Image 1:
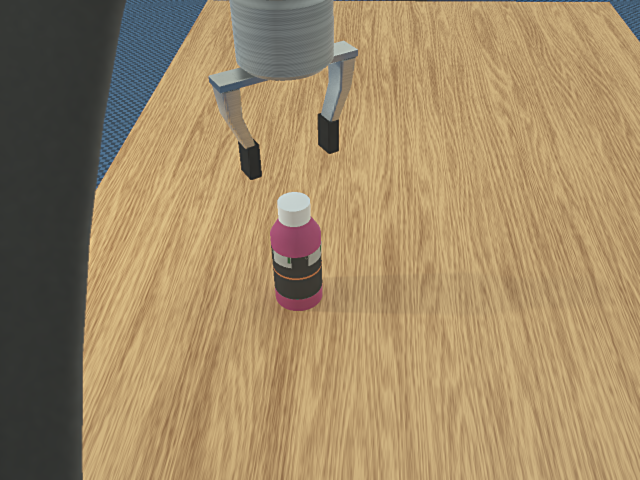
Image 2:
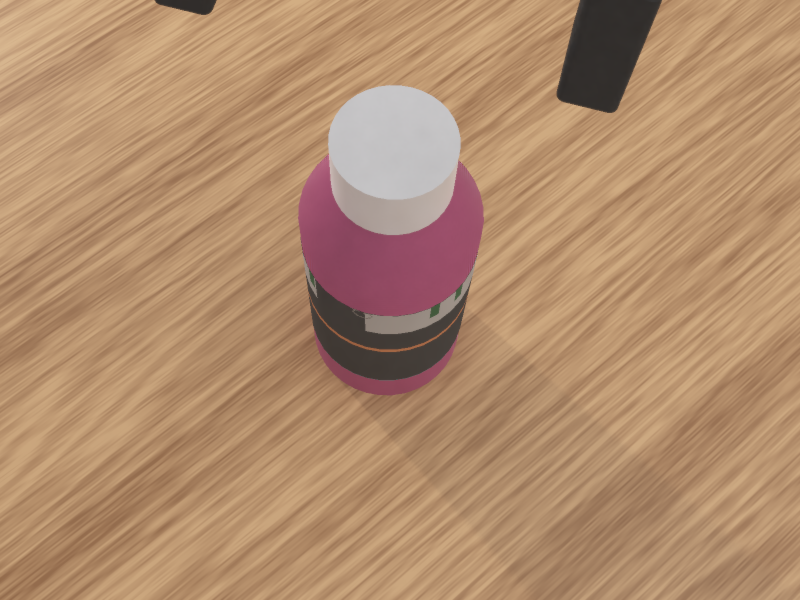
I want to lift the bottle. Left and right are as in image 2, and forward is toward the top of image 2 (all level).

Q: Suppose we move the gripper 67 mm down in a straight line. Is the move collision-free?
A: Yes
